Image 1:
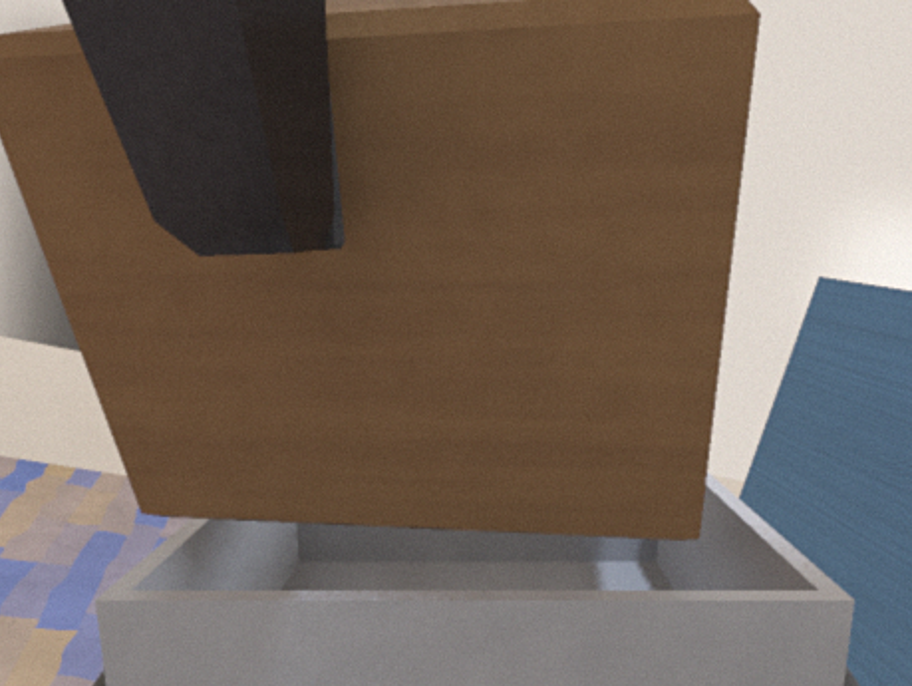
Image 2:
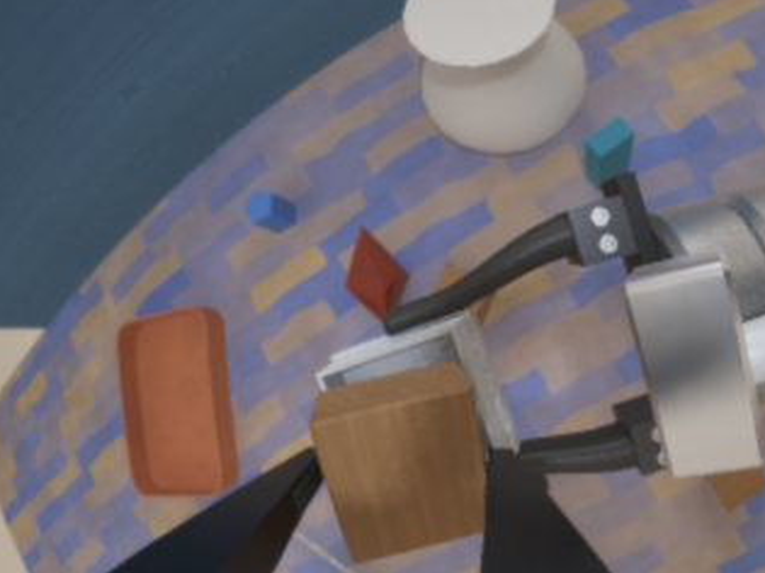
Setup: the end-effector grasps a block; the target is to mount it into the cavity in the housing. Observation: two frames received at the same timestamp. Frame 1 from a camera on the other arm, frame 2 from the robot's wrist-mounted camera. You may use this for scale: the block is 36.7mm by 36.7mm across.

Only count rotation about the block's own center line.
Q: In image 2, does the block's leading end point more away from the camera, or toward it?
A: away
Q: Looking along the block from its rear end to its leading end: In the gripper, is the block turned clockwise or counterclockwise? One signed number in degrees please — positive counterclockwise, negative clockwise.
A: 9.2
